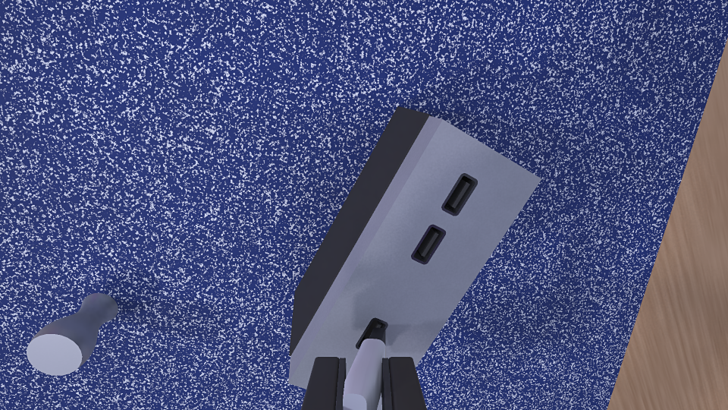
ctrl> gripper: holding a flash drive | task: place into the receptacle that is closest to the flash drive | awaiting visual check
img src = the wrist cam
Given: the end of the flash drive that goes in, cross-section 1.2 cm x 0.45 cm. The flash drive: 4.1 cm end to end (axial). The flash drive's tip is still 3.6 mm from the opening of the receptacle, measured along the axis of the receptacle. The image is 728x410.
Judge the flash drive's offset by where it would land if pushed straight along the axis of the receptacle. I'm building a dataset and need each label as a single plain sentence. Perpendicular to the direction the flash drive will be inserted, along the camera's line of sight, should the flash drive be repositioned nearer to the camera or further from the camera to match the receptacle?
It should be repositioned nearer to the camera.

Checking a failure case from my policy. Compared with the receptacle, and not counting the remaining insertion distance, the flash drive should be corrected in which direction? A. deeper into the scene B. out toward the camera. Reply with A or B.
B

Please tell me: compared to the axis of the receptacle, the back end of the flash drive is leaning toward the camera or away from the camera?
toward

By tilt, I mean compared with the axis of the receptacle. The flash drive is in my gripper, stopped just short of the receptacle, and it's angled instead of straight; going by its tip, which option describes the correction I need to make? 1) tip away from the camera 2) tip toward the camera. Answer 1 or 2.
2

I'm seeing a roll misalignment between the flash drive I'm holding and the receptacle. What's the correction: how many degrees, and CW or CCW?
29° CW

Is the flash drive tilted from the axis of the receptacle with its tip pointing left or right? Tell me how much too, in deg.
right, 15 degrees

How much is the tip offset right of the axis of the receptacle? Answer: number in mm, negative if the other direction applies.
+2.1

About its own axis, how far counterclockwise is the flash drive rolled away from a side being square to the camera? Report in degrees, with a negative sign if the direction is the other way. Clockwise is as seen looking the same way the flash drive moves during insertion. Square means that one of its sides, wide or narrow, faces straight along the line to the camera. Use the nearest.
+18
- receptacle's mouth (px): [371, 335]
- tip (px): [379, 343]
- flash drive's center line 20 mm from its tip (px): [369, 371]
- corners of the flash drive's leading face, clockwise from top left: [373, 327], [385, 328], [385, 359], [373, 358]
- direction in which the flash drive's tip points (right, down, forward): [0.20, -0.09, 0.98]
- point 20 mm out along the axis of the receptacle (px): [380, 374]
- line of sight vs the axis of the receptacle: 37 degrees
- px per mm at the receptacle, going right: 2.7
